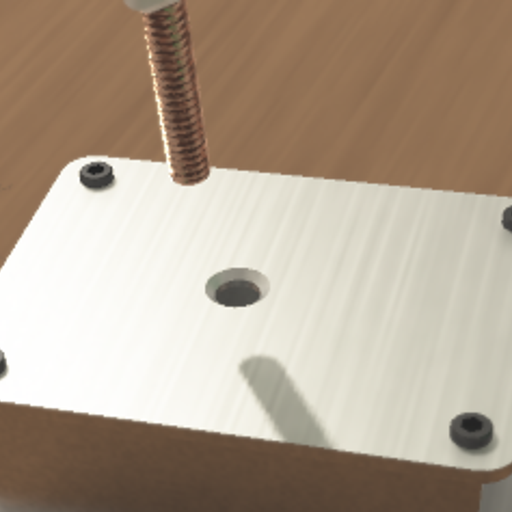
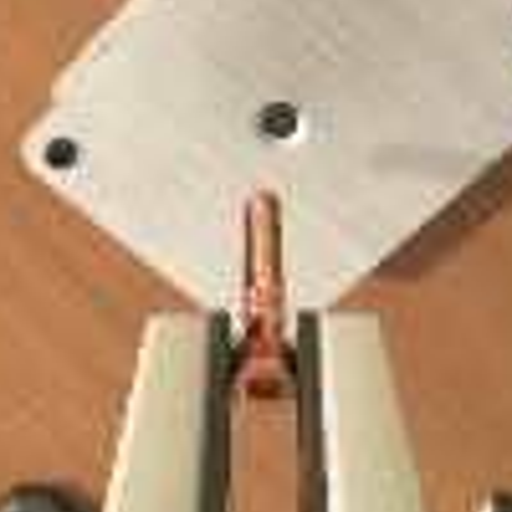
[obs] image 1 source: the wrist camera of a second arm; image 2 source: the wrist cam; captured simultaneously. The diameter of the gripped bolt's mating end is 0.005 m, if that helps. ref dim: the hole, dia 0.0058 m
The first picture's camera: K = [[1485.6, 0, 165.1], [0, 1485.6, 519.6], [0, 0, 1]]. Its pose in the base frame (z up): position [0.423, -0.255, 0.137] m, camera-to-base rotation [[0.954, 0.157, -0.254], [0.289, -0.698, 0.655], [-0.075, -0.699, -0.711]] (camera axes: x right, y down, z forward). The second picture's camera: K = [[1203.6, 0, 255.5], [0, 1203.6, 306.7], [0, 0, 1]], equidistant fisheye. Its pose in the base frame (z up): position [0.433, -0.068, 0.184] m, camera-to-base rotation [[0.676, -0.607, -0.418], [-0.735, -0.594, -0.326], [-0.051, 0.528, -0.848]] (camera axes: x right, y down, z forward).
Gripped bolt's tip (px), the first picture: (190, 173)
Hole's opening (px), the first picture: (237, 287)
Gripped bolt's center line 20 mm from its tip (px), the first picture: (166, 22)
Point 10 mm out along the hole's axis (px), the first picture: (234, 219)
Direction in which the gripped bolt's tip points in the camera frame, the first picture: [0.14, 0.63, 0.76]
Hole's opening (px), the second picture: (279, 123)
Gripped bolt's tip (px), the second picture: (262, 205)
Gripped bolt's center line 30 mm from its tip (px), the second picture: (263, 349)
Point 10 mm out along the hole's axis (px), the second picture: (277, 152)
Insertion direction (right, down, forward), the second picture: [0.05, -0.53, 0.85]
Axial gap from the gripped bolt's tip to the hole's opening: 17.0 mm
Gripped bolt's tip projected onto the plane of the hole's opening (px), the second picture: (268, 152)
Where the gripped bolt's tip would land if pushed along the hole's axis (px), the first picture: (199, 291)
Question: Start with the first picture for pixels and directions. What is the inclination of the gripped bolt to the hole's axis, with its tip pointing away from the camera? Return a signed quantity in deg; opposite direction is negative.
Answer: 4.9
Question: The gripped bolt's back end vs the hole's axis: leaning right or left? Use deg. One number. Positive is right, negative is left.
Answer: -3.9
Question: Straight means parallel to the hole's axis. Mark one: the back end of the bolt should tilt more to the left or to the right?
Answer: right
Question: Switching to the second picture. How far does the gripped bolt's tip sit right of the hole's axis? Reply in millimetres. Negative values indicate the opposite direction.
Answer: -1.3
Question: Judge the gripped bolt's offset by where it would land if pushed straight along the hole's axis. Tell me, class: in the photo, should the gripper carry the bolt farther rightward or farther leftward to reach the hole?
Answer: It should carry it farther rightward.
